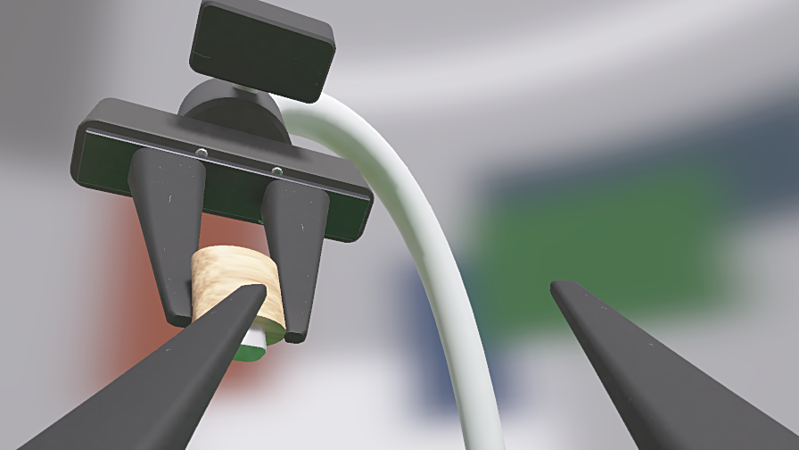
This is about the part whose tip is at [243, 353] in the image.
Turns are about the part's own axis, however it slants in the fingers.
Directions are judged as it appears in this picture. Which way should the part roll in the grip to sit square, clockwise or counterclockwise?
Counterclockwise
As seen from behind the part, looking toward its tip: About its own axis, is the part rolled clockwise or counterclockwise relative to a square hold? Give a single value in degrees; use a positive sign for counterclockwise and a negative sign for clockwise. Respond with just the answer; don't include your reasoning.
13.5
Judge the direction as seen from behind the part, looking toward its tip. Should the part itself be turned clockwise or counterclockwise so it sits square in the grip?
Clockwise
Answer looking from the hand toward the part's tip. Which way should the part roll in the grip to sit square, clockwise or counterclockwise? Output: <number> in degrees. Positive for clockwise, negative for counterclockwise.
13.5
